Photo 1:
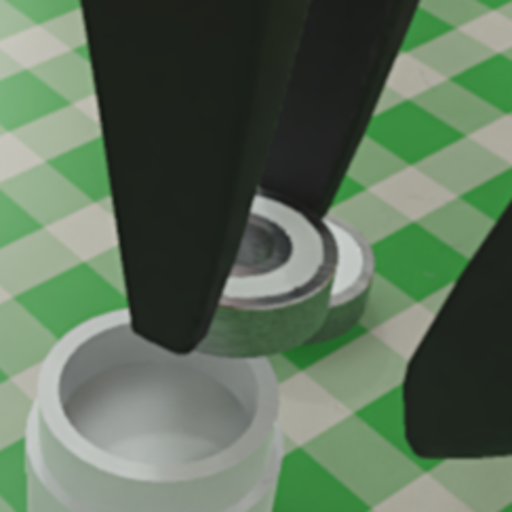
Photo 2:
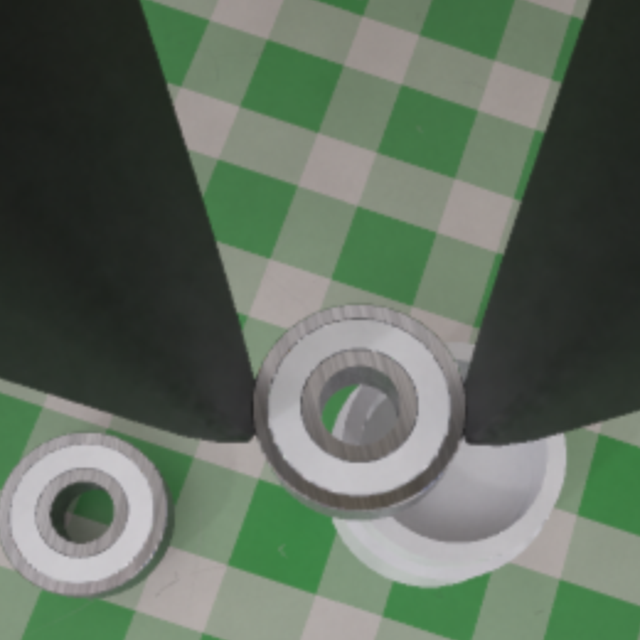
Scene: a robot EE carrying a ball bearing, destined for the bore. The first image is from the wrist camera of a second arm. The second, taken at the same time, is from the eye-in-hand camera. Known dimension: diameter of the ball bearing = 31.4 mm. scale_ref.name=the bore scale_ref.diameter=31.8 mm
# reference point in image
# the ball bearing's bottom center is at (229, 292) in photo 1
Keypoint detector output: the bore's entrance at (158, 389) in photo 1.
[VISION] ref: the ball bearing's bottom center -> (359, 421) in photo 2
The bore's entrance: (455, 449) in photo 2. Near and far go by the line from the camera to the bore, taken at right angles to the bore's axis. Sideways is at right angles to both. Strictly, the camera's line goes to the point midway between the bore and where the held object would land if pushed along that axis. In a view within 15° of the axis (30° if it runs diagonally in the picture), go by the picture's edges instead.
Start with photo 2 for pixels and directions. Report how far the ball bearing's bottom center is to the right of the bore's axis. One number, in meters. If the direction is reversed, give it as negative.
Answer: -0.0159

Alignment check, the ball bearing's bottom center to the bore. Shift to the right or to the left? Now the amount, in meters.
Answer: 0.0159 m right

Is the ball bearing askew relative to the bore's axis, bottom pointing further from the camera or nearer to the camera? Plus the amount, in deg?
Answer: 2° further

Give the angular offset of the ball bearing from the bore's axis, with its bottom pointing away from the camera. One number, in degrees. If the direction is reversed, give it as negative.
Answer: 2
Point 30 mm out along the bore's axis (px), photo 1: (171, 240)
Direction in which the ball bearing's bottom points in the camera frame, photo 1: [-0.02, 0.68, 0.74]
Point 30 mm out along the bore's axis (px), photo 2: (494, 398)
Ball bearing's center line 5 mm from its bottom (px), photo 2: (359, 413)
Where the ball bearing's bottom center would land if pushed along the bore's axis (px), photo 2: (355, 435)
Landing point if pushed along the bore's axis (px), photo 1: (223, 334)
